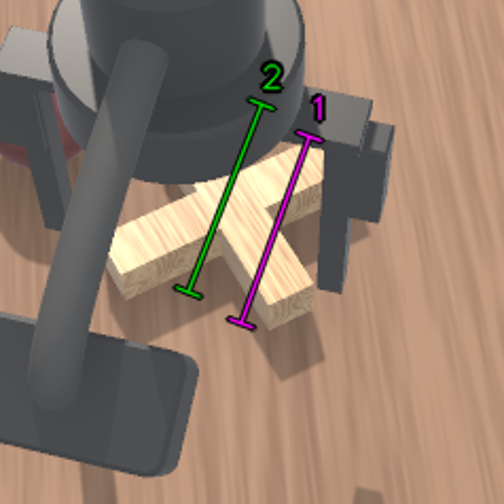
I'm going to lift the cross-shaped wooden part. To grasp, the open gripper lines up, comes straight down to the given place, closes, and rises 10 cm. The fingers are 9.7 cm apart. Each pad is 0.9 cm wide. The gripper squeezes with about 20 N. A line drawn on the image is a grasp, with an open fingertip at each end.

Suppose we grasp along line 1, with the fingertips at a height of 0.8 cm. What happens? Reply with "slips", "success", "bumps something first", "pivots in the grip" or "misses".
success
